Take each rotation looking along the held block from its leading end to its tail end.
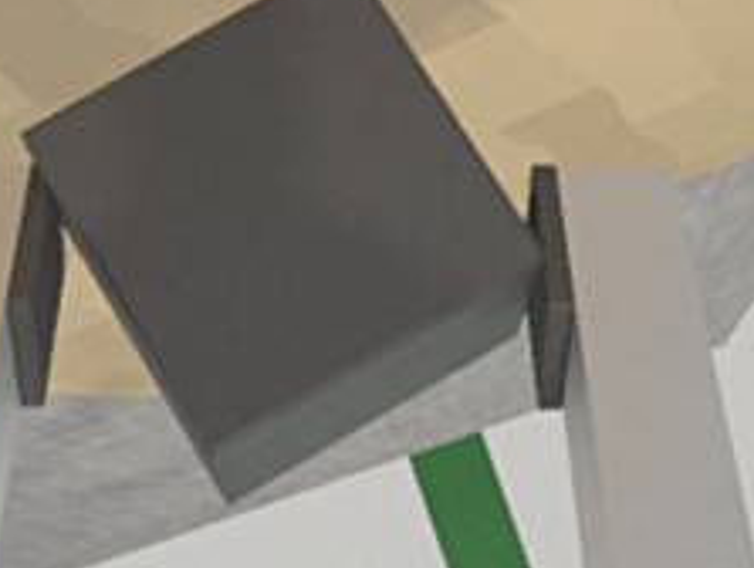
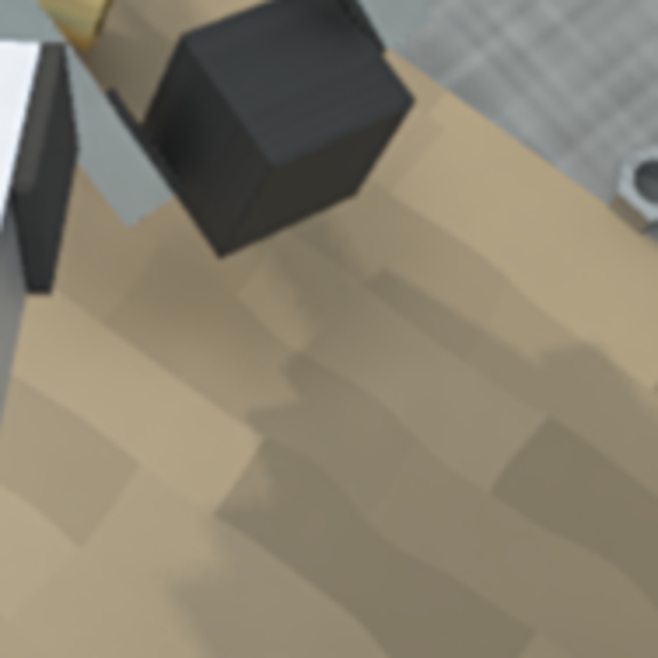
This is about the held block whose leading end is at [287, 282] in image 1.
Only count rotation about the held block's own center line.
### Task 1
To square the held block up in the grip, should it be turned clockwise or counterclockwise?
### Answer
counterclockwise
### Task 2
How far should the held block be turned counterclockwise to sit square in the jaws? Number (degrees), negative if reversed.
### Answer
31
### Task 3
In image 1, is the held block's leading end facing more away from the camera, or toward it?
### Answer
away
